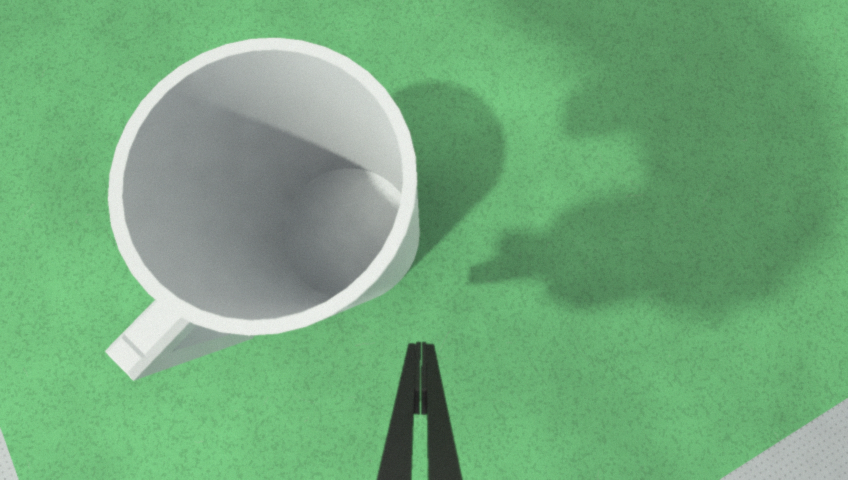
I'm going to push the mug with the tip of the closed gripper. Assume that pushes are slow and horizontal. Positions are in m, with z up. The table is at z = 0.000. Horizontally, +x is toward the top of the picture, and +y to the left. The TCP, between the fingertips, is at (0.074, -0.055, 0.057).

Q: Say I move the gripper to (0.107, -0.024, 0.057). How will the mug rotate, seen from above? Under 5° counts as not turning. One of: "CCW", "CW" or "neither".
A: neither
